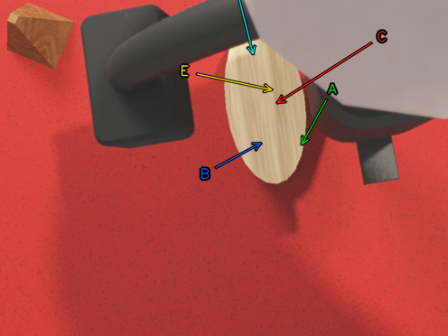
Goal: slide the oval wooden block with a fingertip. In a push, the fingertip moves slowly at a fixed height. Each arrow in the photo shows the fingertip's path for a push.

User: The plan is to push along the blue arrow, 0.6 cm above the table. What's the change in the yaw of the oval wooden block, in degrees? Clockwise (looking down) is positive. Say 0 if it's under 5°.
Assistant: -17
